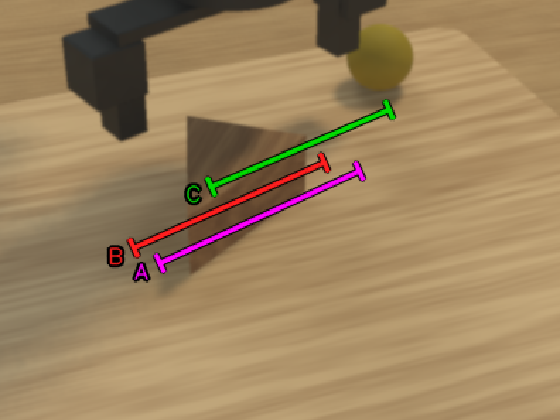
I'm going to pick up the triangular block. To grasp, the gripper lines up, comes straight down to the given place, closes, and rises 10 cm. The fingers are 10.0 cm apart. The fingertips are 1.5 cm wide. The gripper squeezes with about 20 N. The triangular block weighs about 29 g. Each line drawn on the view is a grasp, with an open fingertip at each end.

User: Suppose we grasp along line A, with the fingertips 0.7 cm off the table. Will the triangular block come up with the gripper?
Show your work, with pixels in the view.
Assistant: Open fingertips: [159, 263] and [359, 171]
Way in: clear.
The fingers overlap it by 2.1 cm from their tips.
Width at the pads: 2.4 cm
Once gripped, the pads press on it about 20° from head-on.
Weight: about 29 g
Center of mass: [228, 182], 2.2 cm horizontally from the middle of where it's gripped
The pads can hold that.
Answer: Yes.
